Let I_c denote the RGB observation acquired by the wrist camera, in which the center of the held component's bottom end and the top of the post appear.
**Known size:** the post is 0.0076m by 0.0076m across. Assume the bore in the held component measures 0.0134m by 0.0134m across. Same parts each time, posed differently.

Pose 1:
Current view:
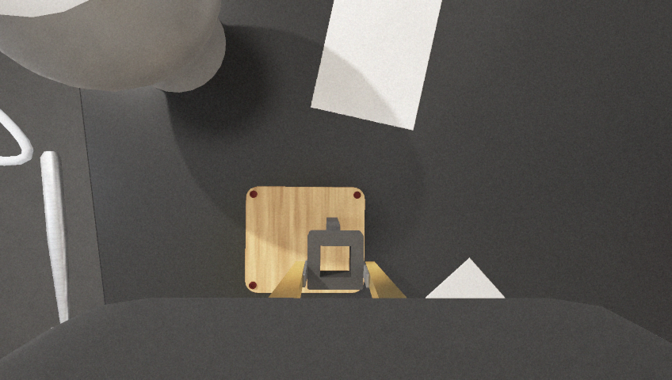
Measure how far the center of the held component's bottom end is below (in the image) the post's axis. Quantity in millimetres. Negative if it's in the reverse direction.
+8
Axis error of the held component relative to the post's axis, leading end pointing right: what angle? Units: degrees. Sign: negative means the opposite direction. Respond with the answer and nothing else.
0
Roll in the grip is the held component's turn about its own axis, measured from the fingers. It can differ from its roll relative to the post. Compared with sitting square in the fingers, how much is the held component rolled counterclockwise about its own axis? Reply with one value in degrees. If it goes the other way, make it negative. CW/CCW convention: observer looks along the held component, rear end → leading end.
0
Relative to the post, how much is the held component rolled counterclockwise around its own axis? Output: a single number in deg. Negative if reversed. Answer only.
0
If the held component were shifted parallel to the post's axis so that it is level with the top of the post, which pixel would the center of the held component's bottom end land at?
[333, 247]

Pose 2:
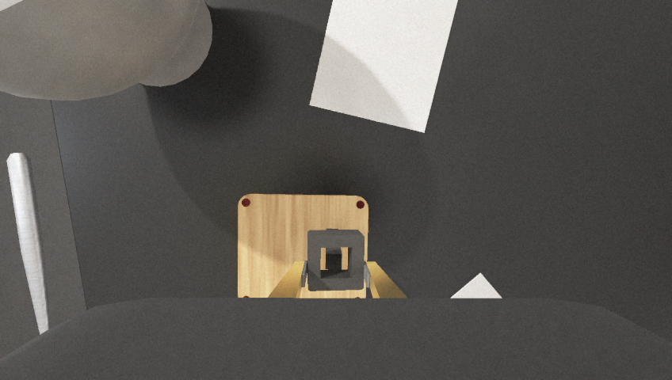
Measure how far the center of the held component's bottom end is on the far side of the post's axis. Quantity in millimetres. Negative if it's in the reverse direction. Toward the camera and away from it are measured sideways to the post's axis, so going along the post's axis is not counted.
-4
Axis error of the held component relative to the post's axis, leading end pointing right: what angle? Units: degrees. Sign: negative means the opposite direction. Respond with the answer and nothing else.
-5
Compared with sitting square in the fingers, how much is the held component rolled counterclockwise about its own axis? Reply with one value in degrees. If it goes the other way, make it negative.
0
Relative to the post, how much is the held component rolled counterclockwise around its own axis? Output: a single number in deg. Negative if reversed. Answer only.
+1
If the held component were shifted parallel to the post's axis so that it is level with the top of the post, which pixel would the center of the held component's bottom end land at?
[333, 253]

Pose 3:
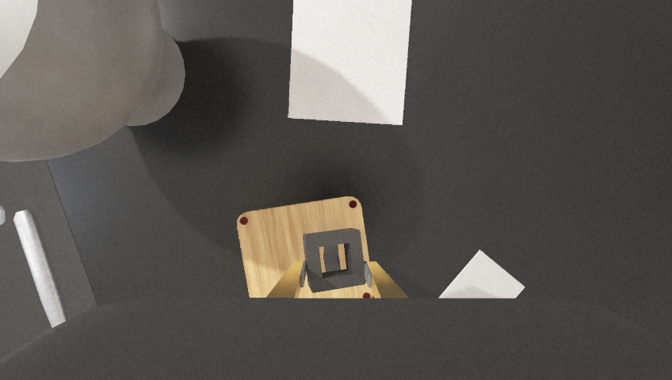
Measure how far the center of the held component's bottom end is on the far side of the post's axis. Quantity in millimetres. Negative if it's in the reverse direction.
-7
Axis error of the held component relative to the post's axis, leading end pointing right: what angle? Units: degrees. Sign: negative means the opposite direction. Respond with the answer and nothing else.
-10
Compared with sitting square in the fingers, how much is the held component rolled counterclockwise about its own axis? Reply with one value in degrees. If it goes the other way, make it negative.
+7
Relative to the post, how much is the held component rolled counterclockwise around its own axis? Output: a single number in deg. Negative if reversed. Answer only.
-3
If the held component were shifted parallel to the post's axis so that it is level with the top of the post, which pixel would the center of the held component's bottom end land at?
[330, 250]

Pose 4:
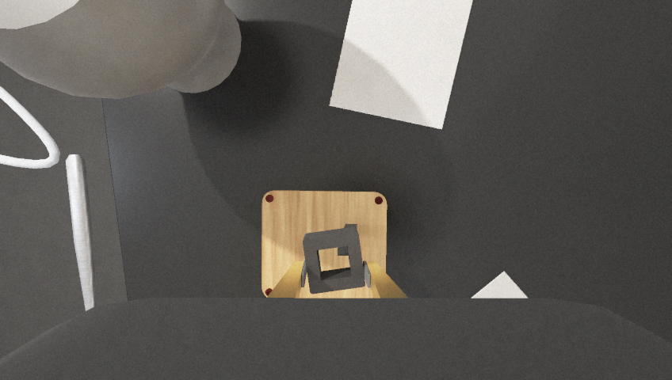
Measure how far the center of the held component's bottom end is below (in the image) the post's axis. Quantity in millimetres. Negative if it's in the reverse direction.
+1
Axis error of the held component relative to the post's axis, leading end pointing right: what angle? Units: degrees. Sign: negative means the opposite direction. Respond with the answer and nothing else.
-6
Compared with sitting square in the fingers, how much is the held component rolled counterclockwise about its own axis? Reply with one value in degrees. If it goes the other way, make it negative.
+8
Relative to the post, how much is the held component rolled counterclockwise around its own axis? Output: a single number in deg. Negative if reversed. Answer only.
+8
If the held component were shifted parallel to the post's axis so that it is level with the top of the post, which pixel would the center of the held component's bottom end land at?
[335, 250]

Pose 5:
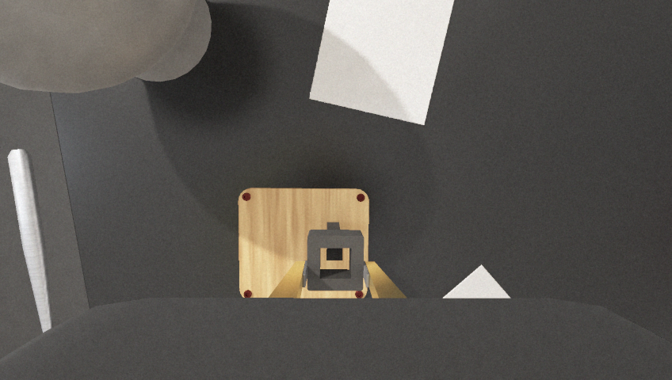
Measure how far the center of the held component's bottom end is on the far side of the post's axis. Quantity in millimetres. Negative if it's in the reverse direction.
0
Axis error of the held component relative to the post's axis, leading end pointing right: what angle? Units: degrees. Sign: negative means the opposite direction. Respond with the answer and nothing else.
0
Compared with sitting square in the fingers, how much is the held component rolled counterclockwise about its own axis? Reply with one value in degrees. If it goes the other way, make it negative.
0
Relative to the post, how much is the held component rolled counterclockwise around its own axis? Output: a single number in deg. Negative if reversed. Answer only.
0
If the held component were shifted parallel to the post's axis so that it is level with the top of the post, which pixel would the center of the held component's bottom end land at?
[334, 252]

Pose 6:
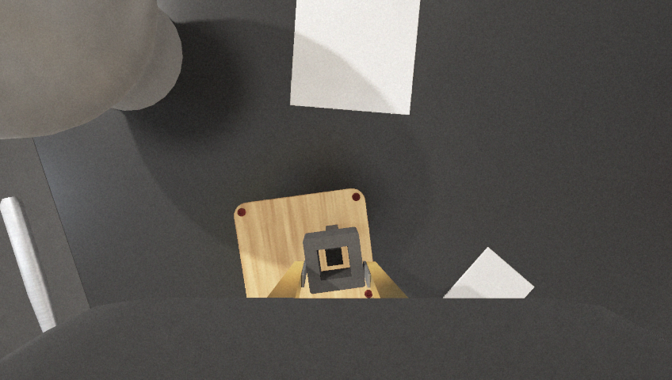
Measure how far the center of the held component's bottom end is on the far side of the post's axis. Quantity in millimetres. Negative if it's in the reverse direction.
-1
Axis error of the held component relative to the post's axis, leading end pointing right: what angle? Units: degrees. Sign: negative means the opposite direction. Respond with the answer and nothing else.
0
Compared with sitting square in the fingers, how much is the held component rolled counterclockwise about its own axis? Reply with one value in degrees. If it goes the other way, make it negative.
+8
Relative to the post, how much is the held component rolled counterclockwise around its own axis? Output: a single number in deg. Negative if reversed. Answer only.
0
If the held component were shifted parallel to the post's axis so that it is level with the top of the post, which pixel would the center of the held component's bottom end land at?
[333, 254]
